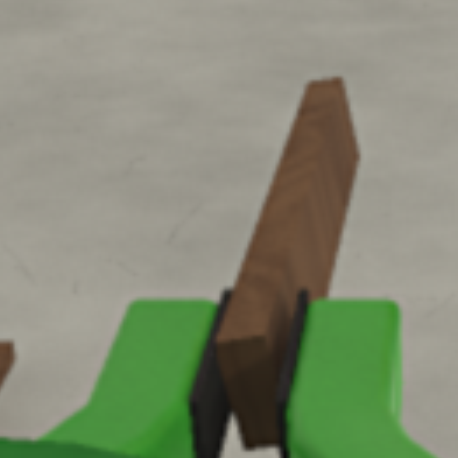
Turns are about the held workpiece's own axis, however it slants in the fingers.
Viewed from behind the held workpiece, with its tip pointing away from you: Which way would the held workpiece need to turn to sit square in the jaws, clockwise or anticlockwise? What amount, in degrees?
clockwise, 10°

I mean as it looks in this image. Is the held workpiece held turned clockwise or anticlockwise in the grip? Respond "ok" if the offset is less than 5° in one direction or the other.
anticlockwise
